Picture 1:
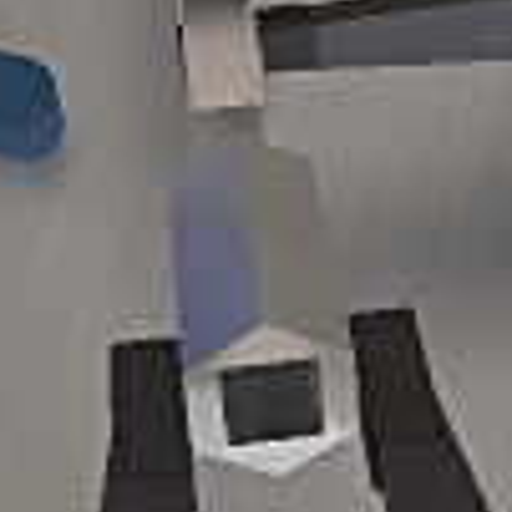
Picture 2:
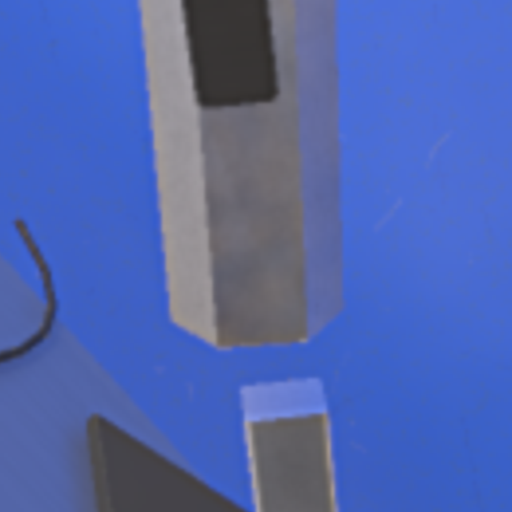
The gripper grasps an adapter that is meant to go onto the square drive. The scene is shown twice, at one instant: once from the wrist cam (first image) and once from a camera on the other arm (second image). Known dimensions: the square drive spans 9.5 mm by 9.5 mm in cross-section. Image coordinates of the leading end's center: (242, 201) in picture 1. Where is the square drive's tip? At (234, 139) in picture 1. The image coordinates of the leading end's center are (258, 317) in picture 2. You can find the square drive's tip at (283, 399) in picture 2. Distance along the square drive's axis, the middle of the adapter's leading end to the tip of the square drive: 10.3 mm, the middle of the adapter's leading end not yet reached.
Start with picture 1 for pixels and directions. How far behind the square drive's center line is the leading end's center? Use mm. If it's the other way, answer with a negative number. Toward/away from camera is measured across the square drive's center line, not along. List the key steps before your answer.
Picture 1: leading end at (242, 201), square drive at (234, 139)
Picture 2: leading end at (258, 317), square drive at (283, 399)
Let g be the gap along the axis, d the offset away from picture 1's camera, and s the offset to the right in picture 1
s ≈ -0.1 mm
In picture 1 it looks 7.2 mm out along the axis: 0.56 g + 0.83 d = 7.2
In picture 2 it looks 9.3 mm out along the axis: 0.9 g - 0.03 d - 0.43 s = 9.3
Solving: g = 10.3 mm, d = 1.7 mm
Final answer: 1.7
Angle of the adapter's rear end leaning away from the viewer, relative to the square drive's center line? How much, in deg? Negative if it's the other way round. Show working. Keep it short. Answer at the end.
Leading end at (242, 201)
30 mm back along its center line: (266, 360)
If it were straight, that would be at (267, 372)
The difference has a component of 11.5 px toward the viewer
At about 7.43 px/mm, that's 11.5 / 7.43 = 1.5 mm
Its rear end leans asin(1.5 / 30) = 3° that way, so its leading end points away from the viewer
Final answer: -3
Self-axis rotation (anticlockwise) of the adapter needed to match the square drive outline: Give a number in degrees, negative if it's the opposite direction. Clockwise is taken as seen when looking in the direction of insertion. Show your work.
Across its leading end, its midline runs from (170, 209) to (313, 192)
Matched to the square drive, that would run from (170, 209) to (313, 192)
So it's rolled about 0°
Final answer: 0
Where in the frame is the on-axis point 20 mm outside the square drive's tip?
(248, 238)
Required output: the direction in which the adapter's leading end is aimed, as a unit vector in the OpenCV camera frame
[-0.12, -0.53, 0.84]
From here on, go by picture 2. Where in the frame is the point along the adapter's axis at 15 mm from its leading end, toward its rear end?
(250, 183)
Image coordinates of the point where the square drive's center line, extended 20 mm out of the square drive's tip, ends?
(265, 231)
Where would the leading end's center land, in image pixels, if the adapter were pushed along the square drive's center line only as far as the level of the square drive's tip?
(267, 400)
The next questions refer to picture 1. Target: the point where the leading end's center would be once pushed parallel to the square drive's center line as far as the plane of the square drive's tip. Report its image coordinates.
(234, 151)
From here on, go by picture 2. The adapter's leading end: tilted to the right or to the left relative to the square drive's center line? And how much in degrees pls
3° left
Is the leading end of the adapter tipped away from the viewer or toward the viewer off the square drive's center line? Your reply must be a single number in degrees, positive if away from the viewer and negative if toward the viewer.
0
